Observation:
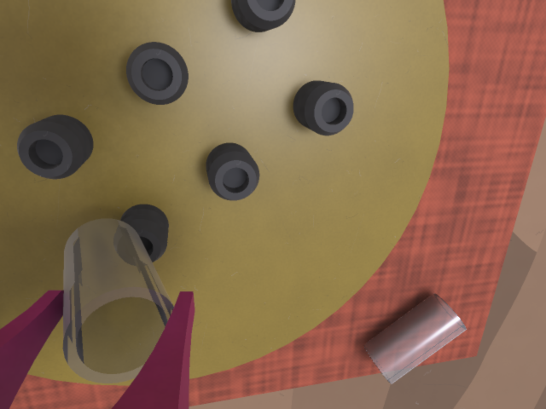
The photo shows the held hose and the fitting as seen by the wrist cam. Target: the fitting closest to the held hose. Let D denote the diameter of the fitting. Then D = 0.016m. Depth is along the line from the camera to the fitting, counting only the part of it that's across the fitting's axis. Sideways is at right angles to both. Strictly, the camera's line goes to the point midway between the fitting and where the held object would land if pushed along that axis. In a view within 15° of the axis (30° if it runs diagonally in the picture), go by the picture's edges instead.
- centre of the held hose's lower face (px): (104, 251)
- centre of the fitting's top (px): (139, 248)
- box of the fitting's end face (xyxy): [117, 229, 160, 266]
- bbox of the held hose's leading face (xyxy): [64, 218, 141, 284]
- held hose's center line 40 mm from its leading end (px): (122, 327)
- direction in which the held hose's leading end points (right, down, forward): [-0.48, -0.27, 0.84]
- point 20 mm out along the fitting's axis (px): (130, 285)
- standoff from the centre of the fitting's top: 2.8 mm
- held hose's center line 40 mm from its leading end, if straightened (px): (63, 352)
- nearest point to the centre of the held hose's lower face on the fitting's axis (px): (138, 252)

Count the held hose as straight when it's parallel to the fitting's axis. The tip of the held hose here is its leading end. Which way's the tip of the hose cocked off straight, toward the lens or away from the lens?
Away

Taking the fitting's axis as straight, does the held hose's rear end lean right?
yes

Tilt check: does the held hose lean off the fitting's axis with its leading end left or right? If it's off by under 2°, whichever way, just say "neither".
left

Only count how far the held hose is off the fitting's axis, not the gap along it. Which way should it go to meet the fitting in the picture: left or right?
Right

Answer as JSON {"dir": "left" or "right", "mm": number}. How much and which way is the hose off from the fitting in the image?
{"dir": "left", "mm": 8.9}
